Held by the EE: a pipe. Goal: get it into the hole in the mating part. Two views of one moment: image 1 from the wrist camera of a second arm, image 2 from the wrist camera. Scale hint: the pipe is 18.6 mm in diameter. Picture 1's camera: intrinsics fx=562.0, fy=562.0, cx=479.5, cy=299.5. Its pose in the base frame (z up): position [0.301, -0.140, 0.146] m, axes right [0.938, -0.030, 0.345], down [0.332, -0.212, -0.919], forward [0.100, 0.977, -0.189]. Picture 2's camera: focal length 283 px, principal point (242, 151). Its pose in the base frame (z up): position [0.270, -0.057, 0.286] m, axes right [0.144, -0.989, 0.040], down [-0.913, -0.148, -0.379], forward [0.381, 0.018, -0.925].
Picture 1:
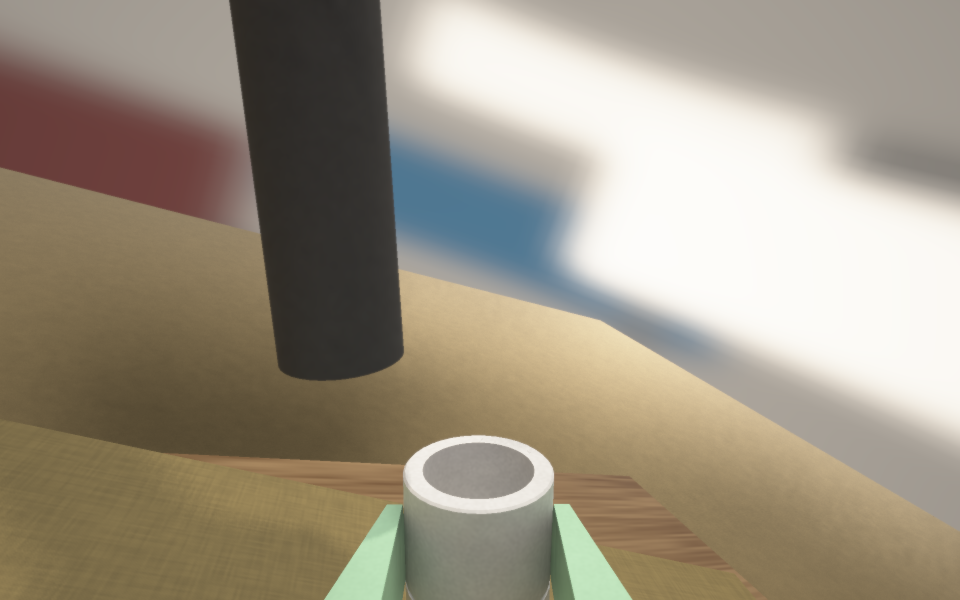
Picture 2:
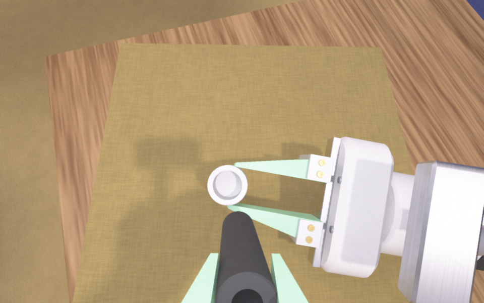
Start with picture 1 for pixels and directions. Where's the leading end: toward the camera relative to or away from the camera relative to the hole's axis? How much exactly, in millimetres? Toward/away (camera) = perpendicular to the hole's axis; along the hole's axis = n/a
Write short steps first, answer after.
Leading end at (342, 355), hole at (478, 468)
Gap along the axis ≈ 25.0 mm
Pushed straight in, it lands at (349, 504)
Its miss has a component of 28.6 px toward the camera
Scale that way ≈ 3.09 px/mm
Offset = 28.6 / 3.09 = 9.3 mm
So: Toward, 9.3 mm
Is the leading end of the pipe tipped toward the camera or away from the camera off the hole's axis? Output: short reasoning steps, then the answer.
If it were straight, the pipe would be seen about 73° from end-on
It's seen about 70° from end-on
Its tail end leans 73 - 70 = 3° toward the camera, so its leading end points away from the camera
So: Away
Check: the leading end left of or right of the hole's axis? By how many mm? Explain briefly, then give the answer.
Leading end at (342, 355), hole at (478, 468)
Gap along the axis ≈ 25.0 mm
Pushed straight in, it lands at (349, 504)
Its miss has a component of 129.4 px left
Scale that way ≈ 5.87 px/mm
Offset = 129.4 / 5.87 = 22.0 mm
So: Left, 22.0 mm
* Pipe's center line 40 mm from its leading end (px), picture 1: (314, 73)
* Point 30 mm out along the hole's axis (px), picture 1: (479, 307)
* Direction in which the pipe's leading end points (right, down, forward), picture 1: [0.03, 0.96, 0.27]
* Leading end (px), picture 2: (238, 226)
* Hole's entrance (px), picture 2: (227, 185)
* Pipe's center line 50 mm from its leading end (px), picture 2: (241, 258)
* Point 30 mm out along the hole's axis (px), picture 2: (224, 189)
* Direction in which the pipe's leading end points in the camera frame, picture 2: [-0.04, 0.00, 1.00]
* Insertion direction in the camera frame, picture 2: [0.01, 0.05, 1.00]
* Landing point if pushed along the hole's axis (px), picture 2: (238, 218)
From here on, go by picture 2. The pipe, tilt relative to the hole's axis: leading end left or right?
Left
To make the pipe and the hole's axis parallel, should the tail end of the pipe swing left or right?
Left
